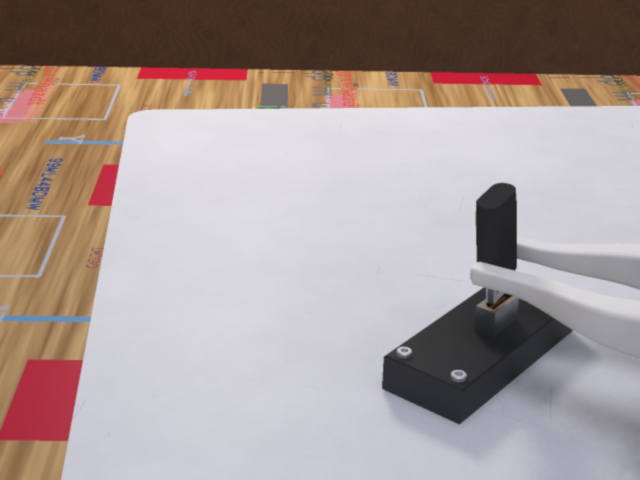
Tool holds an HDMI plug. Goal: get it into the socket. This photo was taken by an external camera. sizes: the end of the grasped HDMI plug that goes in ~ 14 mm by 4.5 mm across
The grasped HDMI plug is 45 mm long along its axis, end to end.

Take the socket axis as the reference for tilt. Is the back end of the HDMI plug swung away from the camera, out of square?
No
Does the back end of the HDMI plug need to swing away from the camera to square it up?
Yes
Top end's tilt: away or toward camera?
toward
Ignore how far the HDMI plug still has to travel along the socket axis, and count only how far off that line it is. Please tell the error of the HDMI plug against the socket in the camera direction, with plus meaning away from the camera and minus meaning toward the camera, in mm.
-1.7 mm
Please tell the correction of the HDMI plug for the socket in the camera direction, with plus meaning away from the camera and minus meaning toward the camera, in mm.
+1.7 mm
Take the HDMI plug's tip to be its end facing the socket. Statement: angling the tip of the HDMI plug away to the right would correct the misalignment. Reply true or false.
false
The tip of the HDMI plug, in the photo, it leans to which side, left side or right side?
right
